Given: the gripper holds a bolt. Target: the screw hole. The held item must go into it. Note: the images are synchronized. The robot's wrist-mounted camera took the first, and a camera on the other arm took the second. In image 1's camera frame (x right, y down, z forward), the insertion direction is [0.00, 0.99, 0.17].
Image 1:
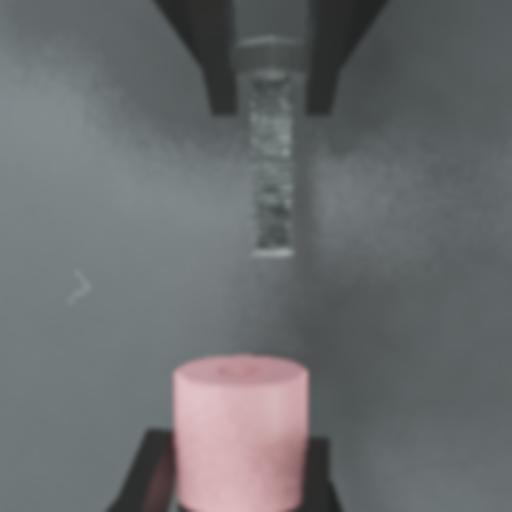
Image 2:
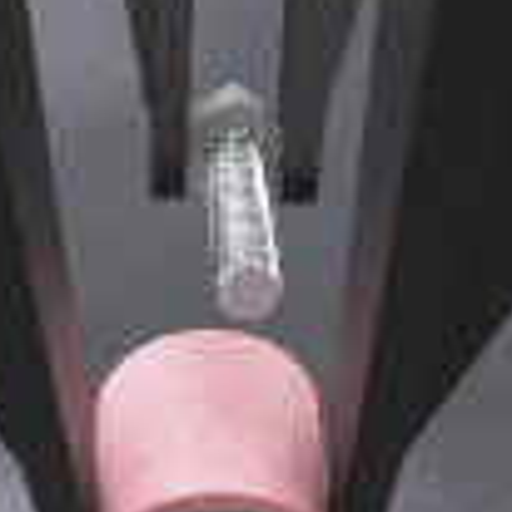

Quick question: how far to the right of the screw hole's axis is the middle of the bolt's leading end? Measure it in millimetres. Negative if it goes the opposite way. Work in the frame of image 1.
+4

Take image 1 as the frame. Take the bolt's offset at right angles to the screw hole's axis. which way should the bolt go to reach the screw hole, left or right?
left
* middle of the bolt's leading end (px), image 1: [272, 254]
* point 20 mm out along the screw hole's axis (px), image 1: [240, 226]
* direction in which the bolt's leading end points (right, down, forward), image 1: [0.01, 1.00, 0.05]
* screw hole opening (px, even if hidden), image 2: [206, 415]
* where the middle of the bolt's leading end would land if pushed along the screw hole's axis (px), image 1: [272, 369]
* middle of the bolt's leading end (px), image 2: [248, 293]
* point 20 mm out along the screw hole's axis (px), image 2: [198, 258]
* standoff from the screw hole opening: 16 mm
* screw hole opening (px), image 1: [241, 370]
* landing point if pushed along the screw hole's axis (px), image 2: [258, 421]
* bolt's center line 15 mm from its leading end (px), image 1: [271, 144]

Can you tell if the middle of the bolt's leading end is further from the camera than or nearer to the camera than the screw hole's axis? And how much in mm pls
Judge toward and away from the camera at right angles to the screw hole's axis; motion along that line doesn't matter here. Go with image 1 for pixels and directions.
0 mm

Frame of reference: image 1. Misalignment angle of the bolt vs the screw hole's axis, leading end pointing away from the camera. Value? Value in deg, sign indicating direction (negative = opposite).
-7

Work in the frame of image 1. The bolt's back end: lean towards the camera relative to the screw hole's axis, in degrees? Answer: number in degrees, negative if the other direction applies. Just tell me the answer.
-7
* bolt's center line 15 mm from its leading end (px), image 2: [238, 203]

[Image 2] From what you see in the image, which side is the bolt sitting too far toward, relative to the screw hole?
The right

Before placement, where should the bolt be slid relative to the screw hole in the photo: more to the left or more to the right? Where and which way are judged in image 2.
It should be slid more to the left.
